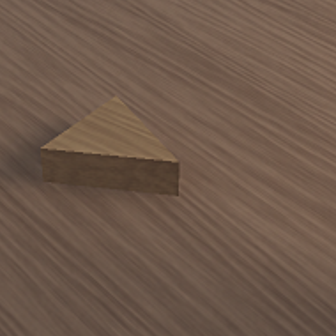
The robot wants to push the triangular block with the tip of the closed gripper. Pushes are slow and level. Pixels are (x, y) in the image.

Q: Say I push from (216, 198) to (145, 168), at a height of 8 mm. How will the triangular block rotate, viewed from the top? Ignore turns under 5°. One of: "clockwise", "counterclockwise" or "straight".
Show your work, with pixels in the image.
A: In the image, it goes mostly left.
The center of mass is at (112, 150).
The push's line passes through the center of mass.
Pushing left, through the center of mass, slides it with almost no turn.
Answer: straight
